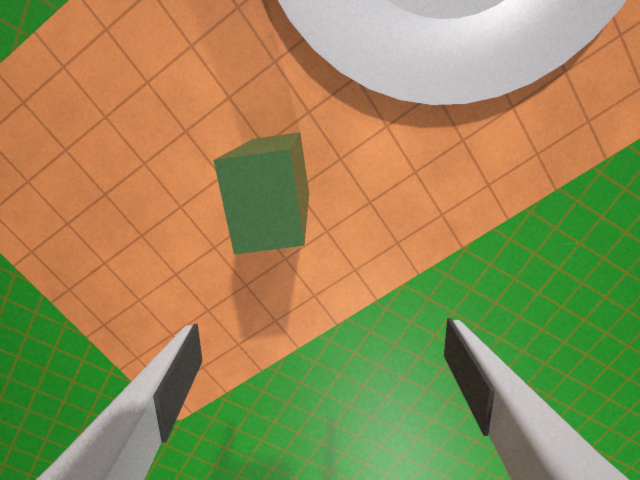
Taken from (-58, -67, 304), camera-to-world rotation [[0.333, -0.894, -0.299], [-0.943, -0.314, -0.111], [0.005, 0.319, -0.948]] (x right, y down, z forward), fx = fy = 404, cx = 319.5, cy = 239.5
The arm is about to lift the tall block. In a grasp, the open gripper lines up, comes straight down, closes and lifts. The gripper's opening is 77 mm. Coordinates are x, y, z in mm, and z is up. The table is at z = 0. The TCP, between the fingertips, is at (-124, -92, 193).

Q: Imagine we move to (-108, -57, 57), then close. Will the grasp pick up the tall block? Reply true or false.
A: true

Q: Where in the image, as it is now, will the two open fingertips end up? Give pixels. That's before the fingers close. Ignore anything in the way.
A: (212, 180) and (337, 178)

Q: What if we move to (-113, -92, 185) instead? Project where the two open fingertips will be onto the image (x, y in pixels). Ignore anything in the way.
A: (214, 302) and (451, 297)

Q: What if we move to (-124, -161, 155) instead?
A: (384, 337) and (566, 334)

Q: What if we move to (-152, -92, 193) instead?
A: (179, 412) and (408, 408)

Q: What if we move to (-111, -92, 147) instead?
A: (238, 255) and (424, 251)

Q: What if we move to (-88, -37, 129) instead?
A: (137, 151) and (318, 148)

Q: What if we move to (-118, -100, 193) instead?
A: (229, 334) and (475, 329)

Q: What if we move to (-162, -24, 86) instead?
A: (120, 258) and (253, 255)

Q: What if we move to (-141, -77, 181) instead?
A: (157, 352) and (375, 347)
